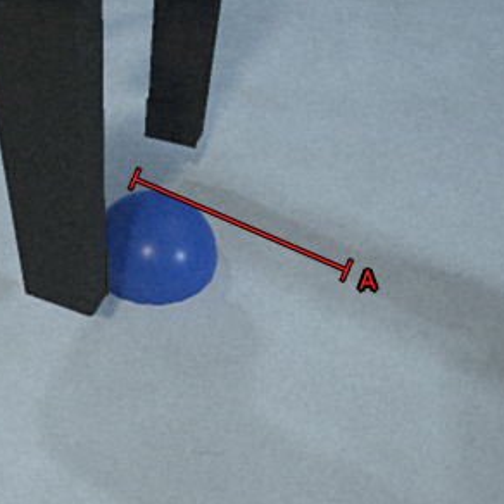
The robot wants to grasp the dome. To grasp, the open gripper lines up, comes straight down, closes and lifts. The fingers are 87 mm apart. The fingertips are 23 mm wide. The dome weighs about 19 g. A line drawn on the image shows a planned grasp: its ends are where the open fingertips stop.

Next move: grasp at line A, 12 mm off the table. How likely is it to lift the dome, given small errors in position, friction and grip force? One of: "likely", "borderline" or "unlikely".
unlikely
